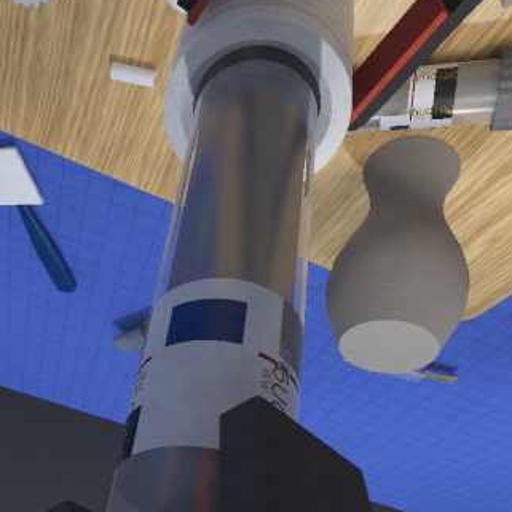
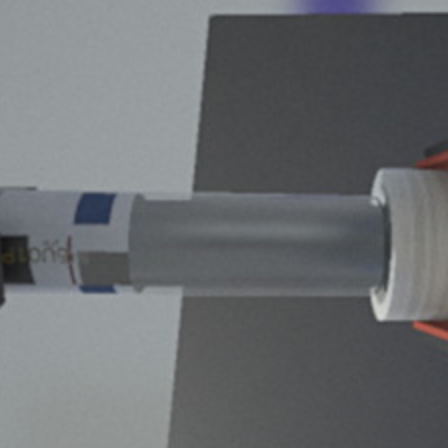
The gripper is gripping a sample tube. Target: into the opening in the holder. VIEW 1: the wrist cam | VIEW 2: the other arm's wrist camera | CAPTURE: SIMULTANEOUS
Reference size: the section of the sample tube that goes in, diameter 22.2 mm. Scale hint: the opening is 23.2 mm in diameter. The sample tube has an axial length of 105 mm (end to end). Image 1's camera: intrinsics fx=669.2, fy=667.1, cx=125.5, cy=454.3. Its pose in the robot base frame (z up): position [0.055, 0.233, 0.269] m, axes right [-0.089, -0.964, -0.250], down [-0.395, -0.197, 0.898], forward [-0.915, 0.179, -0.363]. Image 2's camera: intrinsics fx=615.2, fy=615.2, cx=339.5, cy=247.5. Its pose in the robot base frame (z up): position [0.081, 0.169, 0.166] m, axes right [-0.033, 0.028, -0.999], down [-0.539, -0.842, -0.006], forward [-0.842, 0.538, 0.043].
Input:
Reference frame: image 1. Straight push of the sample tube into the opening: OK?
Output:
Yes. It's lined up and straight, so slide it straight in.
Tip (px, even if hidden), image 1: (255,118)
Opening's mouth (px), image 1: (254,116)
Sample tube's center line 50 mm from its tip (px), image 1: (225,323)
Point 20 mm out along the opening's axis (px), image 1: (244,187)
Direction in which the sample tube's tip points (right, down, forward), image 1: [0.18, -0.85, 0.49]
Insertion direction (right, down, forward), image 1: [0.18, -0.85, 0.49]
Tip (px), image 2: (379,245)
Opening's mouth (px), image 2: (380,244)
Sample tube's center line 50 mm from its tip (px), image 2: (150,243)
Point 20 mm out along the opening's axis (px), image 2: (290,243)
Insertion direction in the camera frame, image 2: [0.99, 0.01, 0.11]
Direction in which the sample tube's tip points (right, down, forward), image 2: [0.99, 0.01, 0.11]
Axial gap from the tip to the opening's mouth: 0 mm
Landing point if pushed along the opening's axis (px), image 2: (380,245)
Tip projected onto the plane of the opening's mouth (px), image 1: (255,117)
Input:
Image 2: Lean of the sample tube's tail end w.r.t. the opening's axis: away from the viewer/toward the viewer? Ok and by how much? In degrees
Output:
0.0 degrees
